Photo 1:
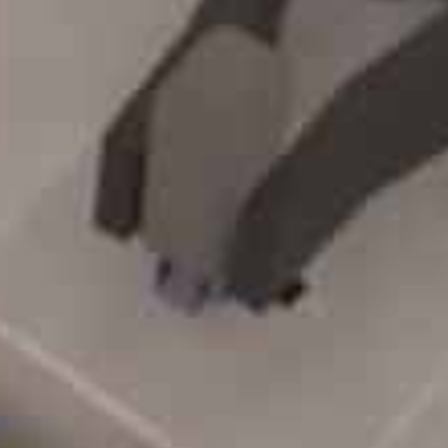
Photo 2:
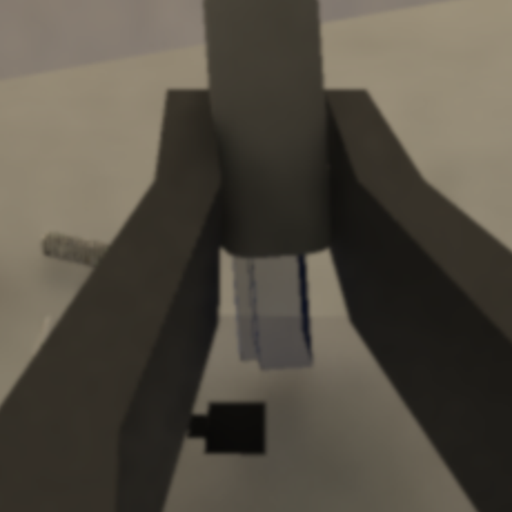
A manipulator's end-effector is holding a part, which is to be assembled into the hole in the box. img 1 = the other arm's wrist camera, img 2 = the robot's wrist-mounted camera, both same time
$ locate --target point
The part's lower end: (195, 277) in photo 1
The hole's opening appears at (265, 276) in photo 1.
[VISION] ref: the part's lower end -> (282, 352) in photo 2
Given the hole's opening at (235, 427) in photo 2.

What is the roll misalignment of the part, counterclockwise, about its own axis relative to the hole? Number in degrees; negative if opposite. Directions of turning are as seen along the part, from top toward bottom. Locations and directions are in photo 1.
5
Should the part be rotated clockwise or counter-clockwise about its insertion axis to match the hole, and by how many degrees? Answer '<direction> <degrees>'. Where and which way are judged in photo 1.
clockwise 5
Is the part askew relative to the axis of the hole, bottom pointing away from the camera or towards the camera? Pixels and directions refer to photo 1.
Away
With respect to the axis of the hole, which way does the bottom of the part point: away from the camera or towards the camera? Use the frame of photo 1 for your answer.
Away
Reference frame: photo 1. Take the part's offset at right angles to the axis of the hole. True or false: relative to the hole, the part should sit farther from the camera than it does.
True
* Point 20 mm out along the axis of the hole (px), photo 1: (284, 192)
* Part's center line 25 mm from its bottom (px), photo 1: (210, 184)
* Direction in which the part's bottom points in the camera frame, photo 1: [0.07, 0.48, 0.87]
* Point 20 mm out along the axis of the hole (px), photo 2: (232, 274)
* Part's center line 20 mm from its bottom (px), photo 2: (272, 200)
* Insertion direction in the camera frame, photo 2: [0.04, 0.98, 0.18]
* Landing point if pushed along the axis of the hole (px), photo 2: (282, 388)
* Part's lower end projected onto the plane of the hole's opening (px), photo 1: (192, 297)
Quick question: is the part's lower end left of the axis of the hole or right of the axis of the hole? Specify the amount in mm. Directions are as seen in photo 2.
6.0 mm right
